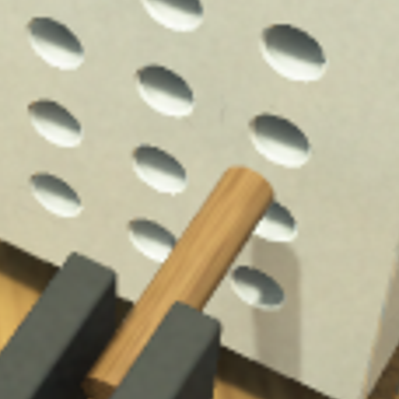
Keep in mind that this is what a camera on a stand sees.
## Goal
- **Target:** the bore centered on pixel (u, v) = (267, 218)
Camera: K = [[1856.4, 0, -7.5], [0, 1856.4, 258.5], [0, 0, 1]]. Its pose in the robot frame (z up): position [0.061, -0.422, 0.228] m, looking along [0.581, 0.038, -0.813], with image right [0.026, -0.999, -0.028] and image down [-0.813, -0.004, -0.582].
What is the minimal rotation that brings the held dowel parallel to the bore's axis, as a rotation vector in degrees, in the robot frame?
[1, 2, 0]
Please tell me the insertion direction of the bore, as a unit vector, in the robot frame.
[0.87, -0.50, 0.00]
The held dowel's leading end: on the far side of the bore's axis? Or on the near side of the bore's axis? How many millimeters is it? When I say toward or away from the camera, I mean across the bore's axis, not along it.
Near side, 11.2 mm
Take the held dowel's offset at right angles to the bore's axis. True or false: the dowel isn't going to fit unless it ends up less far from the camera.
False
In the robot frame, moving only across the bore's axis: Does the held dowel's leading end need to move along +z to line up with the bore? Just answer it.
No
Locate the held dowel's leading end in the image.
[249, 186]
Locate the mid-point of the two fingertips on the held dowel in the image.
[143, 333]
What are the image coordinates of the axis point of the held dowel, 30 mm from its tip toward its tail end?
[117, 385]
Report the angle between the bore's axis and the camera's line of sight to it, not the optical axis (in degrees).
55°
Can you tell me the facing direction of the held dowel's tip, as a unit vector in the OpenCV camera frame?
[0.53, -0.72, 0.45]
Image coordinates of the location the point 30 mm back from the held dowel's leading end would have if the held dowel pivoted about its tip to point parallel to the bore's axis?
[119, 380]
